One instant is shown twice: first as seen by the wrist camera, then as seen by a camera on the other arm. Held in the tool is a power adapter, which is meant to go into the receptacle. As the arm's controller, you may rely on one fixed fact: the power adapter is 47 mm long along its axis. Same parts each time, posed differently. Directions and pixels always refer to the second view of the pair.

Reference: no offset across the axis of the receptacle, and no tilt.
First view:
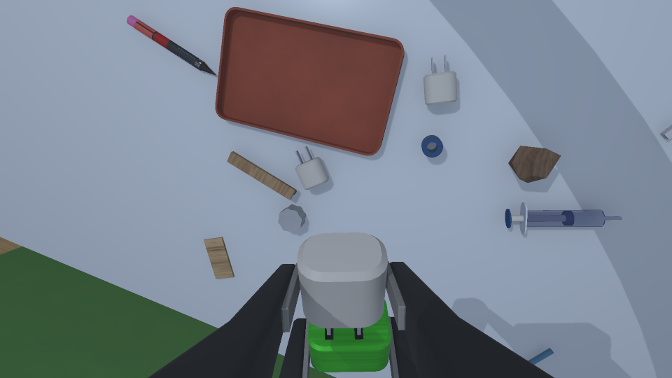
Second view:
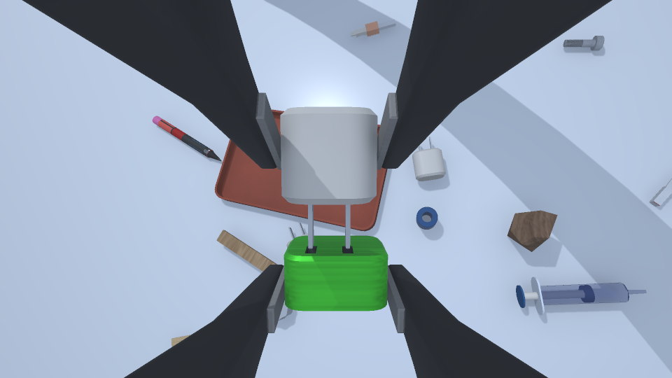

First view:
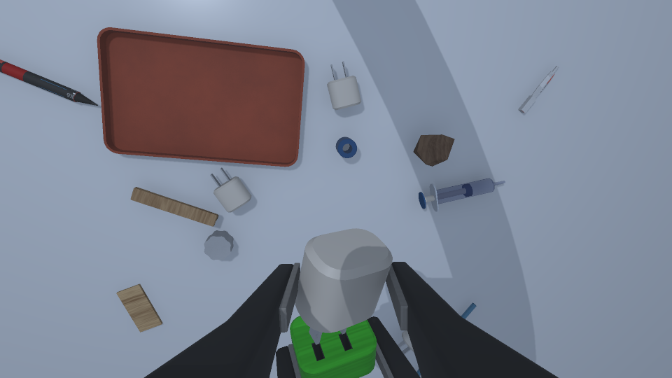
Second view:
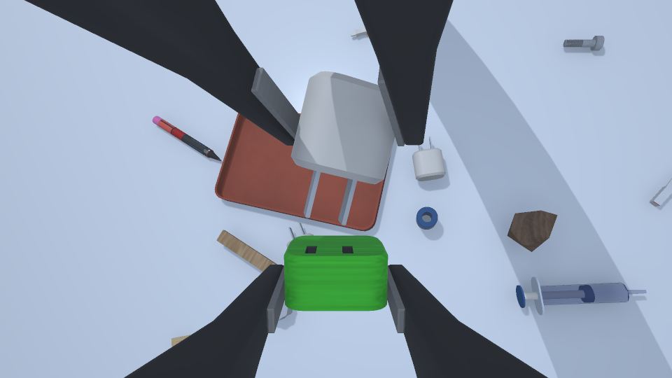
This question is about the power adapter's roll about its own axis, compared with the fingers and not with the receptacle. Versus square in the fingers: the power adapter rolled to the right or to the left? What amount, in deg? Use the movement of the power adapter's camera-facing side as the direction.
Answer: right, 31.3°

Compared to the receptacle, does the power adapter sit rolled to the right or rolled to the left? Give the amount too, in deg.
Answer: right, 11.1°

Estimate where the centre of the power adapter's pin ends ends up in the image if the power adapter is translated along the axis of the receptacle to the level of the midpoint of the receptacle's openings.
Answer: (324, 249)

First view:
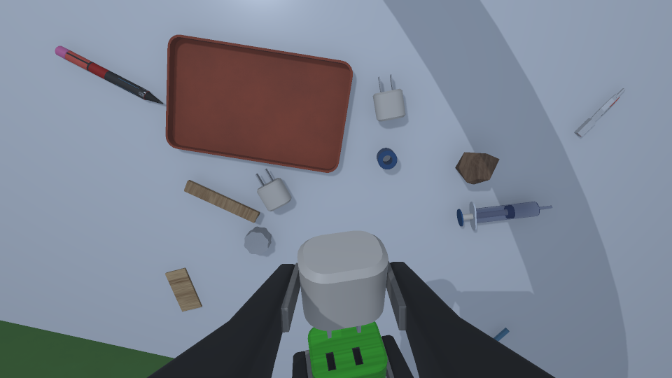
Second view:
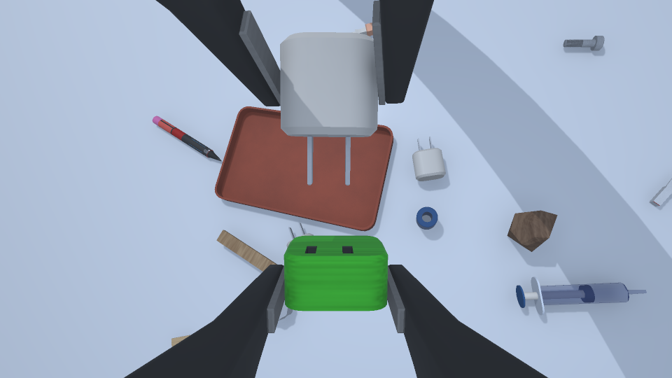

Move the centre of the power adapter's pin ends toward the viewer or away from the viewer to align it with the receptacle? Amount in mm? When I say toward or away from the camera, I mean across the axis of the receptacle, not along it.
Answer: toward, 0.2 mm

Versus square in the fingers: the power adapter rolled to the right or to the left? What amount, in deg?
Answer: right, 10.5°

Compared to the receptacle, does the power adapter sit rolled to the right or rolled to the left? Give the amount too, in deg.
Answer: 0.0°

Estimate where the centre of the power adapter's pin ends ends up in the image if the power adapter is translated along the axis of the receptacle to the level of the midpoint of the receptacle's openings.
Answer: (328, 249)

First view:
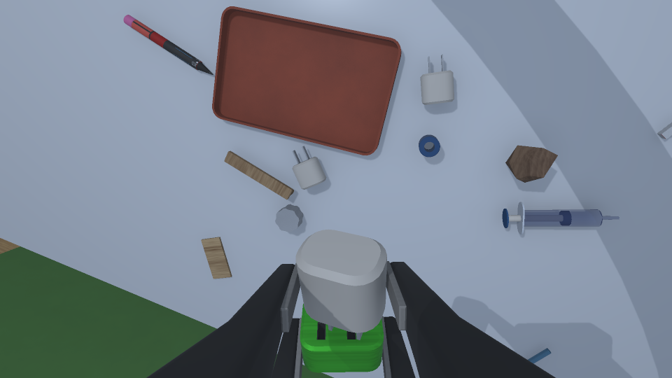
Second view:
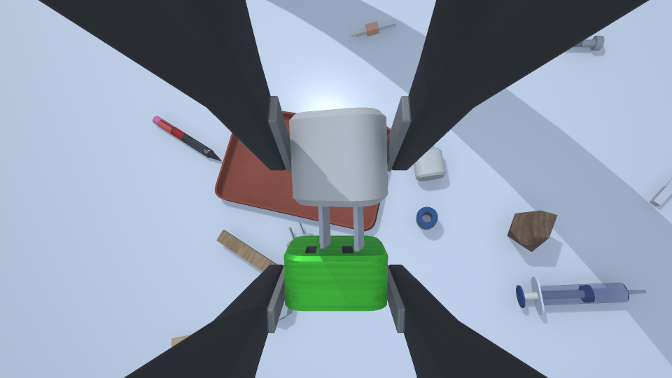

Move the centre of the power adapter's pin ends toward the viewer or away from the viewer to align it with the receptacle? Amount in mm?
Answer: toward, 0.2 mm

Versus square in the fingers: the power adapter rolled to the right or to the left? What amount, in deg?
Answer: left, 22.0°

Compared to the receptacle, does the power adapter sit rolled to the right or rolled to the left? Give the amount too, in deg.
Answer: left, 22.0°

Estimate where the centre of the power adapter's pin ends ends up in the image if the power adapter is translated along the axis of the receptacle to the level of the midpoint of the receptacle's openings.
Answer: (342, 249)

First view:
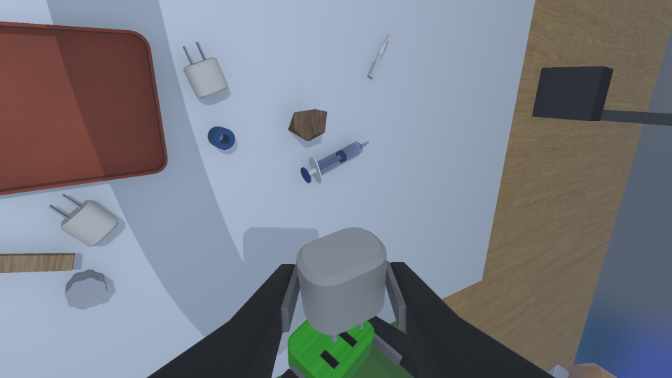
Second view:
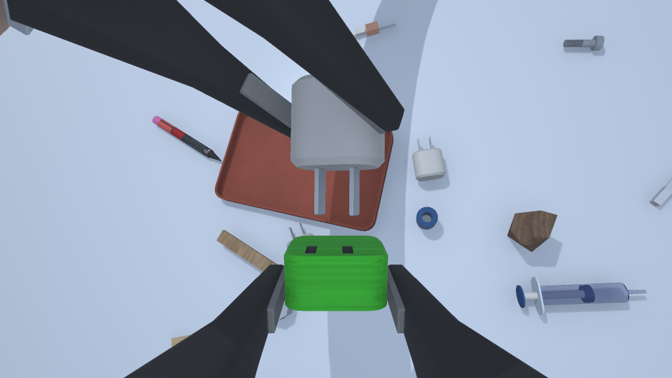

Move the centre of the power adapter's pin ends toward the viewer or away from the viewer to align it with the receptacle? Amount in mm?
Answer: away, 0.2 mm

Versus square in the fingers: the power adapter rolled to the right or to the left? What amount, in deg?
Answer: right, 27.7°

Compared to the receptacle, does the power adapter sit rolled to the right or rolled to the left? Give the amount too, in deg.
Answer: left, 21.4°

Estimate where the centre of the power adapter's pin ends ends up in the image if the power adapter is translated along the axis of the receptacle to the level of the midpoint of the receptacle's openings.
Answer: (336, 249)
